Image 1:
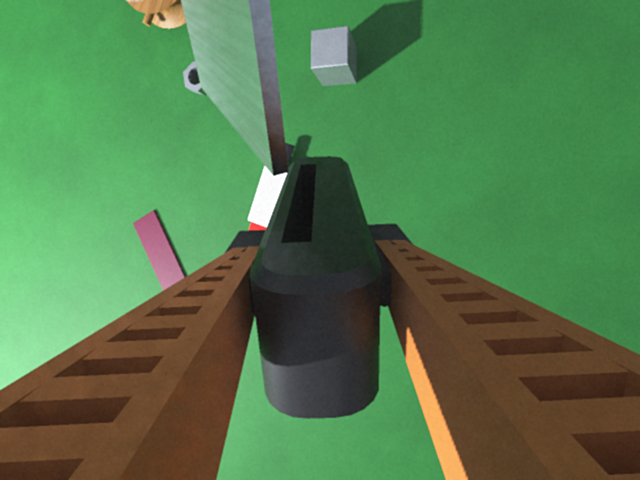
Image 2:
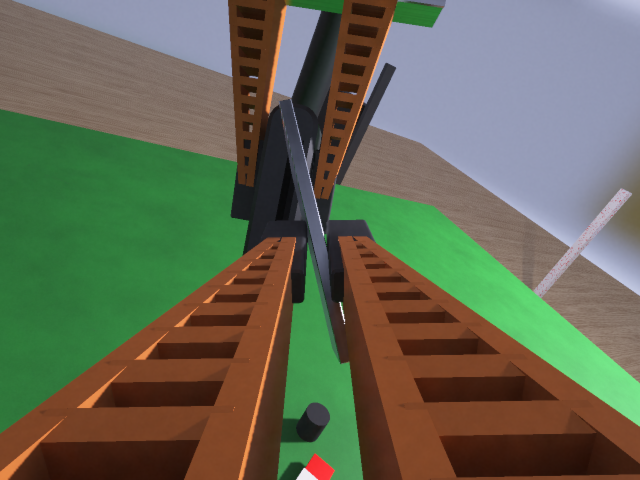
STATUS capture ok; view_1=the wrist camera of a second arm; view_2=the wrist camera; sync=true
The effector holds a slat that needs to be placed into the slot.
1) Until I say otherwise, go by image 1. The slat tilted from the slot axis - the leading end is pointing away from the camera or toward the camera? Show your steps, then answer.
If it were straight, the slat would be seen about 86° from end-on
It's seen about 70° from end-on
Its tail end leans 86 - 70 = 16° toward the camera, so its leading end points away from the camera
=> Away
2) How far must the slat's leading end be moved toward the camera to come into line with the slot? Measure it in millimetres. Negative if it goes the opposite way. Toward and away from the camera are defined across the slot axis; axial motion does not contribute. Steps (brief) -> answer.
Leading end at (234, 120), slot at (304, 190)
Gap along the axis ≈ 17.5 mm
Pushed straight in, it lands at (242, 185)
Its miss has a component of 10.4 px away from the camera
Scale that way ≈ 0.91 px/mm
Offset = 10.4 / 0.91 = 11.4 mm
=> 11.4
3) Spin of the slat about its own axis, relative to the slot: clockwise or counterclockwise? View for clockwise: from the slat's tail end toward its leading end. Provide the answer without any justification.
Counterclockwise
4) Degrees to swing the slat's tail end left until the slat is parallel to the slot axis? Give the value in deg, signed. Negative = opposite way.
-2
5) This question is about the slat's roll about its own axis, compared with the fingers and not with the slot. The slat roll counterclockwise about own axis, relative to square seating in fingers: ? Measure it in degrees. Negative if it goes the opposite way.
12
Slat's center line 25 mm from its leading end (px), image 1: (214, 12)
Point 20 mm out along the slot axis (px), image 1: (299, 109)
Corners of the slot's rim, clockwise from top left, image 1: (300, 164), (316, 163), (311, 241), (280, 243)
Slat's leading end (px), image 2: (315, 256)
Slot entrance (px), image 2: (281, 222)
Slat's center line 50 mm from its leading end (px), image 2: (314, 224)
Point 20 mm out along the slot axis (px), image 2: (272, 223)
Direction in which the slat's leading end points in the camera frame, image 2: [0.00, 0.20, 0.98]
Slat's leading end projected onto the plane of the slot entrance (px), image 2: (318, 251)
